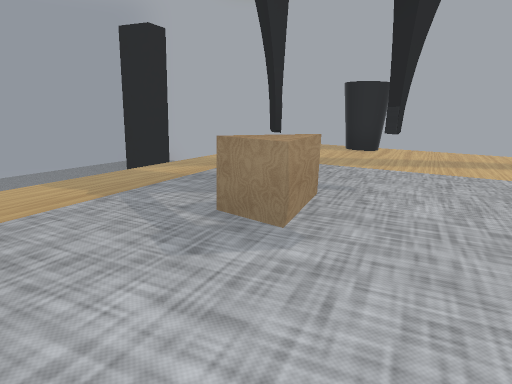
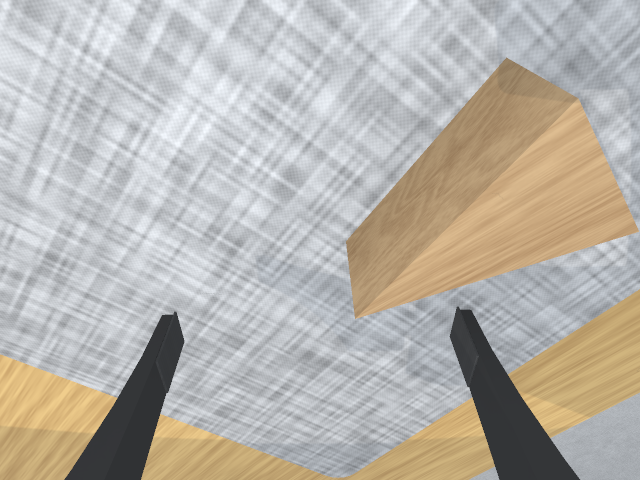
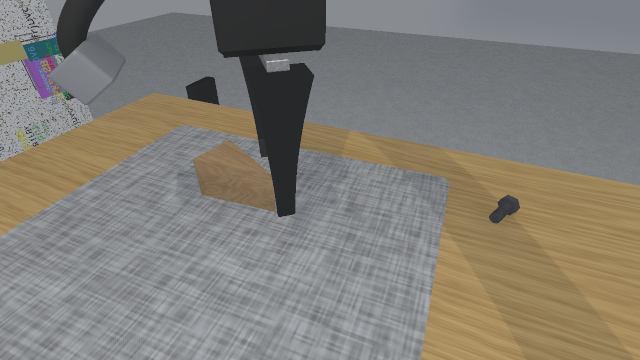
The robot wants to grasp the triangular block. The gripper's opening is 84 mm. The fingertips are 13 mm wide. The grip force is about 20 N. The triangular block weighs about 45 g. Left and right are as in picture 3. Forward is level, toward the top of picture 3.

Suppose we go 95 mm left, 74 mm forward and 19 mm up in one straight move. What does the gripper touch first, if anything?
Nothing
